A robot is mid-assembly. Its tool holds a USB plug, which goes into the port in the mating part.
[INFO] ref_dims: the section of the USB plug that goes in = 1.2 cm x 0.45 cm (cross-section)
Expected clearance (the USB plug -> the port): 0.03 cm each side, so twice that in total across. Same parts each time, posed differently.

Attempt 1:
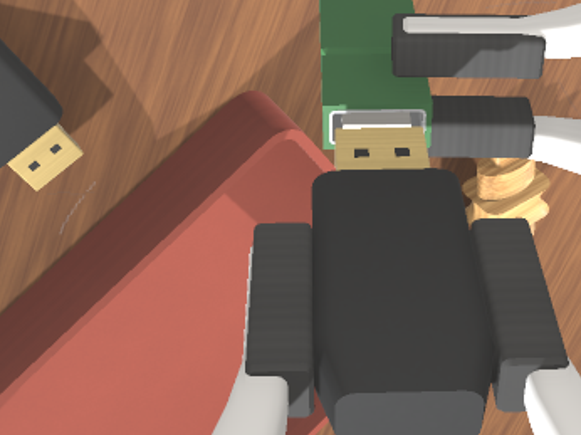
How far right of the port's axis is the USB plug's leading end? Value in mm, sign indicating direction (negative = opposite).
0.0
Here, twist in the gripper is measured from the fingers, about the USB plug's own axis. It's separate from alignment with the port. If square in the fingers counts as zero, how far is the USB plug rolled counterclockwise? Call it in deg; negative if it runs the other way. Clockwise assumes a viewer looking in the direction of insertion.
0
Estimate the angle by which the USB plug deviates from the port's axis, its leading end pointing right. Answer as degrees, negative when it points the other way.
0
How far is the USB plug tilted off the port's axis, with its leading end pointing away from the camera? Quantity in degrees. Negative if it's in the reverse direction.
0
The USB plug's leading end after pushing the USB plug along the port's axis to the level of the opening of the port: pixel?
(377, 127)

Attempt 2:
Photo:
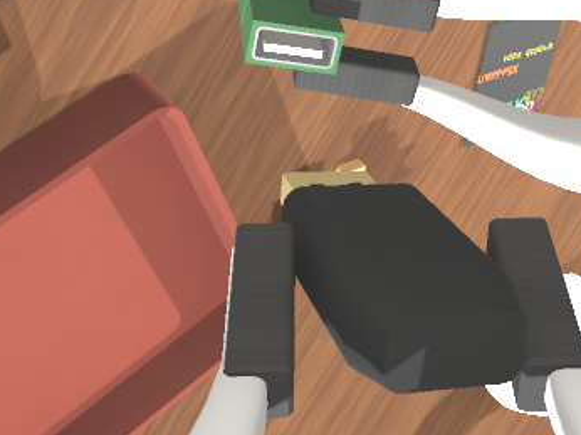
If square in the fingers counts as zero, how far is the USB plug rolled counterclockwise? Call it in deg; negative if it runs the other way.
-6
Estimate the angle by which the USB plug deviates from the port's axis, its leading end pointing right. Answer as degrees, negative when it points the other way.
-12
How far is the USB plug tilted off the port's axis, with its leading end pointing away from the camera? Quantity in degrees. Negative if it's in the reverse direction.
9
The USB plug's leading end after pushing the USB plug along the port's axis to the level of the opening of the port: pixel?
(301, 89)

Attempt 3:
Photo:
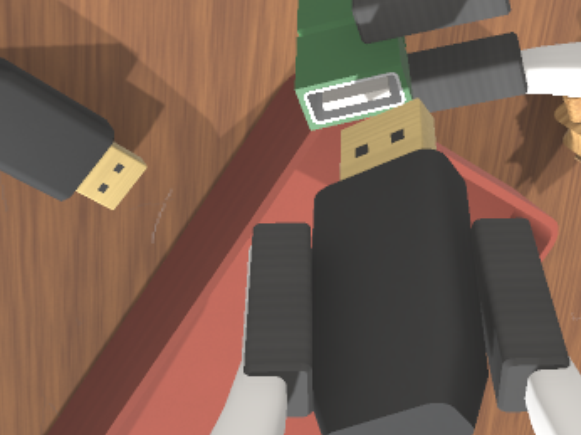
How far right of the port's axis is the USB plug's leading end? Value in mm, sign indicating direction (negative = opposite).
4.1
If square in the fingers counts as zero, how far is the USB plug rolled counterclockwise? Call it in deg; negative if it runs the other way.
31
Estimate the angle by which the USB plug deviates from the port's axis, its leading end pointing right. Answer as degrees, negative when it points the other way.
2
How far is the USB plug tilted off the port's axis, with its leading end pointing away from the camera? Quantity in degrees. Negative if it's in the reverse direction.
-5
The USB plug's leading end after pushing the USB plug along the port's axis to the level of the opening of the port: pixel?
(384, 100)

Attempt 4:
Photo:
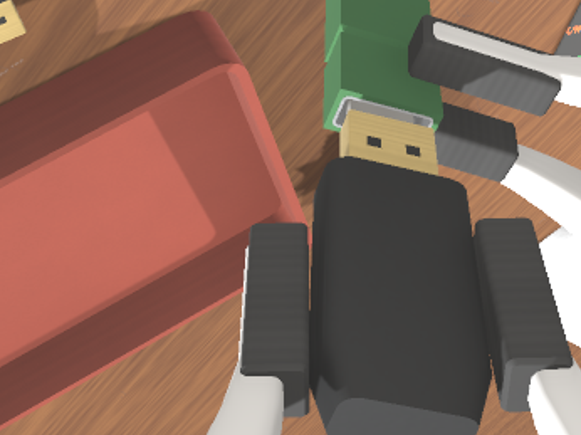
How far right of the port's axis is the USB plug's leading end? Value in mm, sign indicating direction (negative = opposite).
0.5
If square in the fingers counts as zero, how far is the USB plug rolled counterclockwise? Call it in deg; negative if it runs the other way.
-17
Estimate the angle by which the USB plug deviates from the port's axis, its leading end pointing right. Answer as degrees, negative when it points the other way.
0
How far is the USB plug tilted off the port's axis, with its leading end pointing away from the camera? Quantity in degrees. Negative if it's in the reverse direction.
1
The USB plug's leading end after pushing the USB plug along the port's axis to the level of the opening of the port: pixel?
(385, 113)

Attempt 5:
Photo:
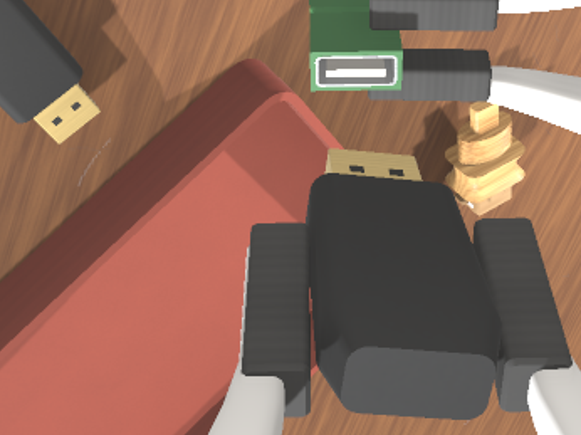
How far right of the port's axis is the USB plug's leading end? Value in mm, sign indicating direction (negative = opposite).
0.7
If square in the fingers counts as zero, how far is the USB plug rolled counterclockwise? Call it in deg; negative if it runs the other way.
-8
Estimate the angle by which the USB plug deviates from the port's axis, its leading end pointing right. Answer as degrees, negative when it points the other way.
-3
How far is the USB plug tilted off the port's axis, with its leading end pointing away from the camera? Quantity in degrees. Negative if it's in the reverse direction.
11
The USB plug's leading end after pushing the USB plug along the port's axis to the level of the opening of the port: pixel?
(359, 56)

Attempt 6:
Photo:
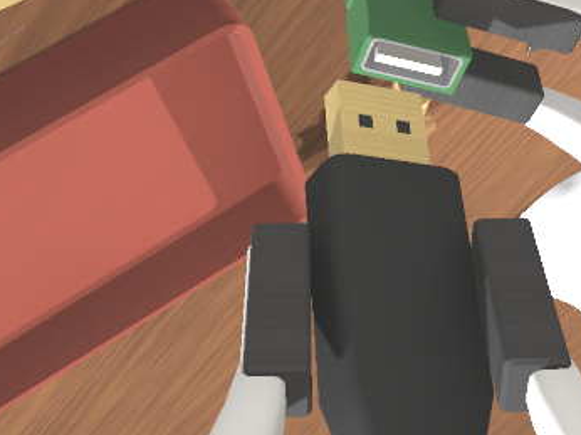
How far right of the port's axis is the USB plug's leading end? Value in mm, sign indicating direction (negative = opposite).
-5.8
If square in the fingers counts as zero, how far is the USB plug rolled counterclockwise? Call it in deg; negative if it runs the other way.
-23
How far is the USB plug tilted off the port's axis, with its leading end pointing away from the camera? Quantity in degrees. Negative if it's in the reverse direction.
-17
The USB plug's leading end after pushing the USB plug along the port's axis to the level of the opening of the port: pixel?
(368, 56)

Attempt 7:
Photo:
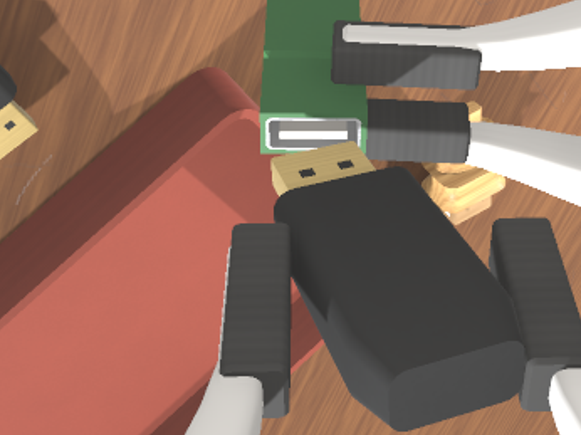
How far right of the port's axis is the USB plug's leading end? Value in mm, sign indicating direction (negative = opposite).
0.0
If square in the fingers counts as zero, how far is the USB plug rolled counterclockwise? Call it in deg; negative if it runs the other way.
2
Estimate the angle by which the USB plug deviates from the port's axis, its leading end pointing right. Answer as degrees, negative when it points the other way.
-18
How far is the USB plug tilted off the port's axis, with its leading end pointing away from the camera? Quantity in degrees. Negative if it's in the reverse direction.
12
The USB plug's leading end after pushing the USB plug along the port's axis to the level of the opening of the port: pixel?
(313, 134)

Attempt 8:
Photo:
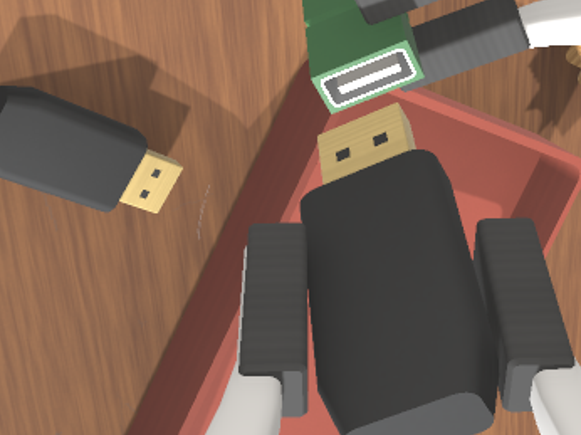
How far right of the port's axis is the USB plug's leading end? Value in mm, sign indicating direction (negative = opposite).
-1.9
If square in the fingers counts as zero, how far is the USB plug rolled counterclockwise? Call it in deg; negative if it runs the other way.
25
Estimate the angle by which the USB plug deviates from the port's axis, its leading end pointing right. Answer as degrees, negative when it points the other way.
0
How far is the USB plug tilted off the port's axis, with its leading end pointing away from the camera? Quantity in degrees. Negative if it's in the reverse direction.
-1
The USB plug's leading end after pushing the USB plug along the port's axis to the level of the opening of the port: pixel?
(353, 72)
